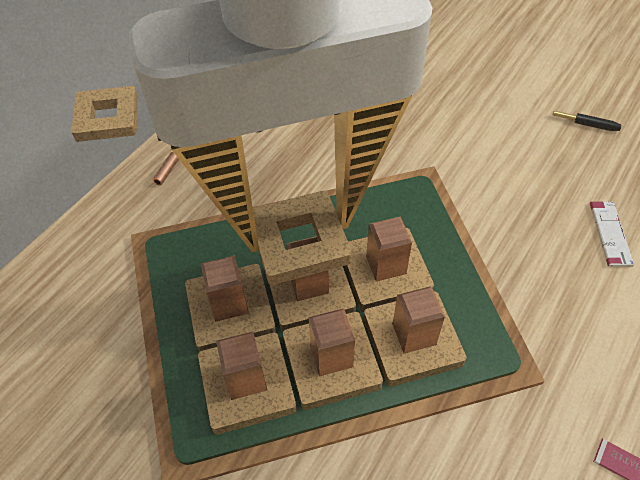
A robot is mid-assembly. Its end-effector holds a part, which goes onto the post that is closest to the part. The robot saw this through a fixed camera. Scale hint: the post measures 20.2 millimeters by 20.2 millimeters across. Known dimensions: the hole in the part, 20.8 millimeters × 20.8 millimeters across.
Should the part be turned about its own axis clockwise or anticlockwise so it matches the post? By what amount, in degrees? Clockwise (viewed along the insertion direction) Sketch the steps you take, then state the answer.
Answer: Across its leading end, its midline runs from (259, 251) to (339, 230)
Matched to the post, that would run from (258, 250) to (339, 231)
So it's rolled about 1° anticlockwise
Answer: 1° clockwise
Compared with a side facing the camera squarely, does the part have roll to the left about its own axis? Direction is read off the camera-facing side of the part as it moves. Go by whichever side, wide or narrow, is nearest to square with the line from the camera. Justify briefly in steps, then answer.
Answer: Across its leading end, its midline runs from (259, 251) to (339, 230)
Square to the camera, that would run from (257, 244) to (341, 237)
So it's rolled about 12° to the right
Answer: No
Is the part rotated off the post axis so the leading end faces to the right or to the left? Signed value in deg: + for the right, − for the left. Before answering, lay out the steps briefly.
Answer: Leading end at (299, 241)
10 mm back along its center line: (298, 230)
If it were straight, that would be at (298, 230)
The difference has a component of 0.1 px to the left
At about 1.78 px/mm, that's 0.1 / 1.78 = 0.1 mm
Its top leans asin(0.1 / 10) = 1° that way, so its leading end points to the right
Answer: 1
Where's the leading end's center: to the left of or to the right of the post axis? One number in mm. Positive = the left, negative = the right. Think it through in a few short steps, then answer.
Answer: Leading end at (299, 241), post at (307, 251)
Gap along the axis ≈ 6.9 mm
Pushed straight on, it lands at (300, 248)
Its miss has a component of 6.7 px to the left
Scale that way ≈ 1.72 px/mm
Offset = 6.7 / 1.72 = 3.9 mm
Answer: 3.9
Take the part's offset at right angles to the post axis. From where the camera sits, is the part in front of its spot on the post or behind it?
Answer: behind
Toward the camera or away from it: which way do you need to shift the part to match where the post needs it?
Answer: Toward
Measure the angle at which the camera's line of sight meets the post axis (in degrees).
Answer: 34
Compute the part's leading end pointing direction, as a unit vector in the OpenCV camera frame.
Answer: [0.02, 0.58, 0.82]
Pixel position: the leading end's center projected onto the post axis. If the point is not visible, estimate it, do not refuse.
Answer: (306, 244)
